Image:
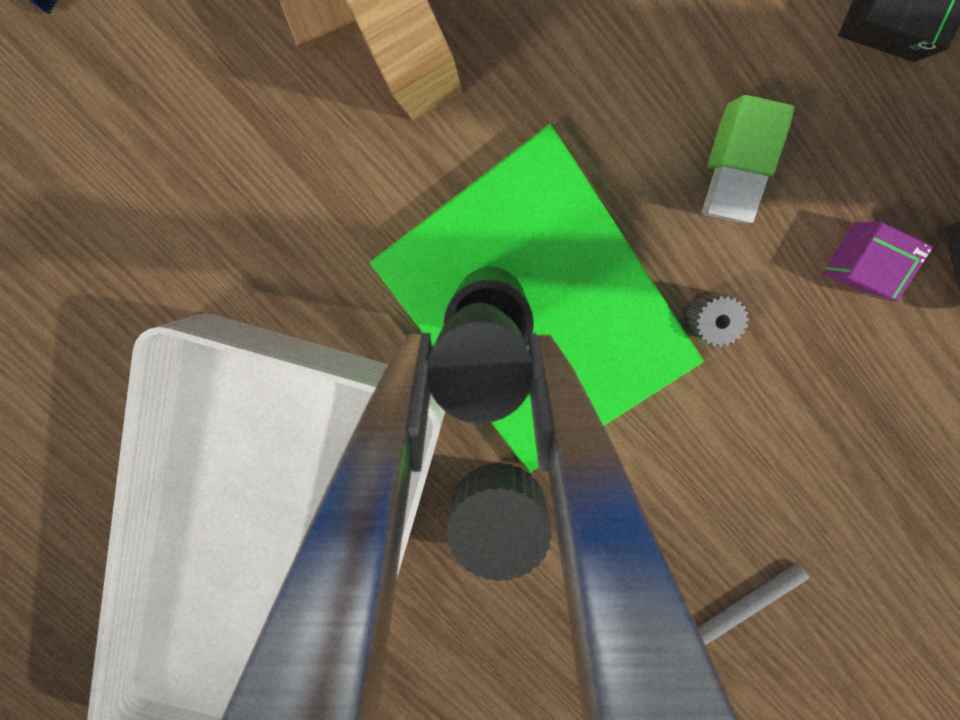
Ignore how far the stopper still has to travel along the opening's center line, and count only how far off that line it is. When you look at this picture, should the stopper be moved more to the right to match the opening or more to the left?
right
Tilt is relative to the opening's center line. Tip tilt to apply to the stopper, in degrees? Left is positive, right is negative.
-2°
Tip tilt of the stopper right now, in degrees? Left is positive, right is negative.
+2°
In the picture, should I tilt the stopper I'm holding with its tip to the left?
No
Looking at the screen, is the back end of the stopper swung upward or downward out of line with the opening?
downward
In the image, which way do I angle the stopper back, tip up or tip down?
Tip down
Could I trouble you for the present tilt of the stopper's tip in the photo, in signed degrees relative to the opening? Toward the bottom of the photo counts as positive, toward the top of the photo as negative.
-3°
